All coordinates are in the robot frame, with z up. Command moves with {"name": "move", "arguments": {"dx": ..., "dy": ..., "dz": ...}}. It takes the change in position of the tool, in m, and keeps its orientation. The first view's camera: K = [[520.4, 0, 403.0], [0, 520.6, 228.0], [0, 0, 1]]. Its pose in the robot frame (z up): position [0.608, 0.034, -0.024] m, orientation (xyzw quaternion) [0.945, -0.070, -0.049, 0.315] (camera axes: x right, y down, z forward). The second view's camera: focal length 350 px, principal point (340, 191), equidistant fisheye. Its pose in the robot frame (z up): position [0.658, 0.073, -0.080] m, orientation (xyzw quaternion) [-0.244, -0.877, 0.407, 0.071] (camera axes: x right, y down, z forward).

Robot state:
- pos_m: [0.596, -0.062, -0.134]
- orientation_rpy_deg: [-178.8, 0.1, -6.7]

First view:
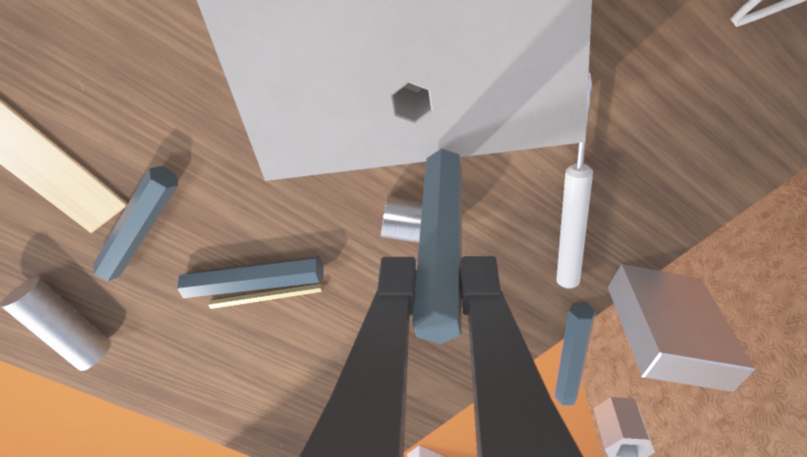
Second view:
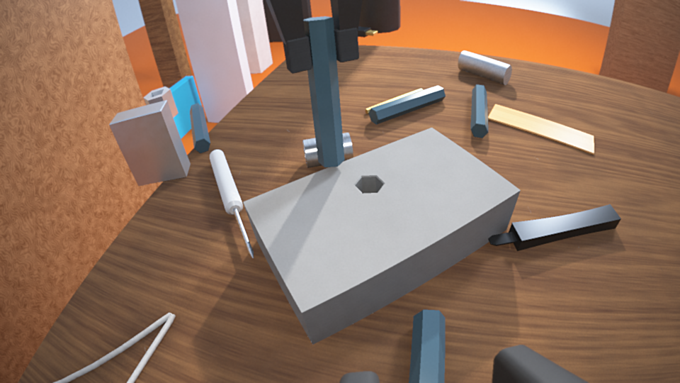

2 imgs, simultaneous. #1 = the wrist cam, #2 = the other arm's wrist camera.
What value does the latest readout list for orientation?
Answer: [-178.8, 0.1, -6.7]
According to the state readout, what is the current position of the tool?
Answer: [0.596, -0.062, -0.134]
